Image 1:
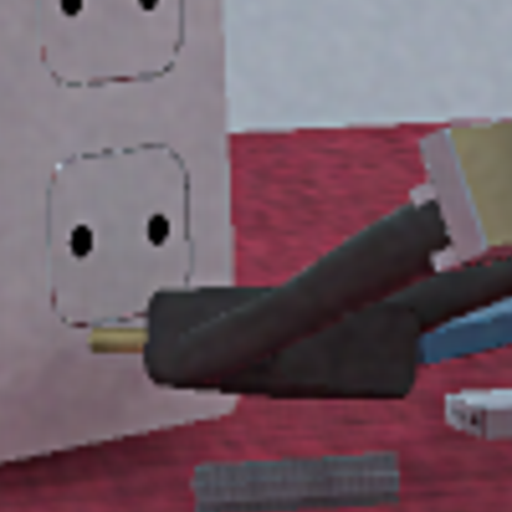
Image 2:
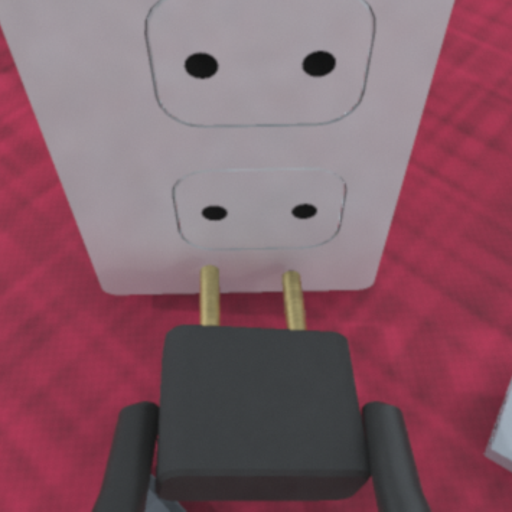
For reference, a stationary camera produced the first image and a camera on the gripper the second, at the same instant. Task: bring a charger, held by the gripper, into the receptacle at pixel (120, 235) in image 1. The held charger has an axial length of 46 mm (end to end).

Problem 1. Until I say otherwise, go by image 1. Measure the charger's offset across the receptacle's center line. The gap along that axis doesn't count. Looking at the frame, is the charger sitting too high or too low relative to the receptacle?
Too low
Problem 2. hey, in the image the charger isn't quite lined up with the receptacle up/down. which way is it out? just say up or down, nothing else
down
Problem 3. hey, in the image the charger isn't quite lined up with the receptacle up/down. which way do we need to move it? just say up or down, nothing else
up
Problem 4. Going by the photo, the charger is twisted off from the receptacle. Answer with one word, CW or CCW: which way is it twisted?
CW
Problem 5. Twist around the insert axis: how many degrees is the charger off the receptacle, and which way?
12°, clockwise
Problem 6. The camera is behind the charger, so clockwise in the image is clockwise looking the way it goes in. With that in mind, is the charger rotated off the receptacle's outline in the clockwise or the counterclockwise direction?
It's rotated off in the clockwise direction.
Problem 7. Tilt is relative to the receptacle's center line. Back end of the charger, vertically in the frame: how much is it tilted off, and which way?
3°, up
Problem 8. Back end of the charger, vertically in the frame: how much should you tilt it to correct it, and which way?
3°, down
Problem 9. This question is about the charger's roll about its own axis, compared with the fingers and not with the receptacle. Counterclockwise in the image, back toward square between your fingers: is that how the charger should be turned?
Yes
